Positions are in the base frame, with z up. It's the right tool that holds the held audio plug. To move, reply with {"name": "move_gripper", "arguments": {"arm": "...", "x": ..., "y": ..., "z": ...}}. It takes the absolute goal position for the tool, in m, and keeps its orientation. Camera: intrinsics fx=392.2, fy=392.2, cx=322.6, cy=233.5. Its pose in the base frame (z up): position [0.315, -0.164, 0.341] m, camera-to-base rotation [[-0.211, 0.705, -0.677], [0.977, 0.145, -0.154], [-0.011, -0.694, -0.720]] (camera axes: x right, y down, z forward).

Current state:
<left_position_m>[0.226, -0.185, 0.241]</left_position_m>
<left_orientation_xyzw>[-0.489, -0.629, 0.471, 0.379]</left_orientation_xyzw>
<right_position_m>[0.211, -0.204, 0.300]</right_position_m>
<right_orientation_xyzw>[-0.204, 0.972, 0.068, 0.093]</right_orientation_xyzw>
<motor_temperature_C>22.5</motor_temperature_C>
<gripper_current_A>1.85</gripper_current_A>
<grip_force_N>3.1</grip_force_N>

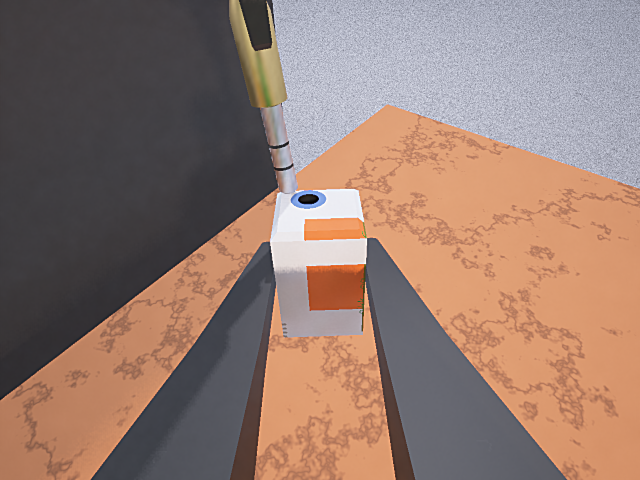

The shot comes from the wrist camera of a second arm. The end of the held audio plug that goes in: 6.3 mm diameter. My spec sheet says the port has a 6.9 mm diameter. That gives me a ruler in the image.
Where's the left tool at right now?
[0.226, -0.185, 0.241]
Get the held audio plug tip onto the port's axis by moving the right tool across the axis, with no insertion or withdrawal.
{"name": "move_gripper", "arguments": {"arm": "right", "x": 0.214, "y": -0.197, "z": 0.301}}
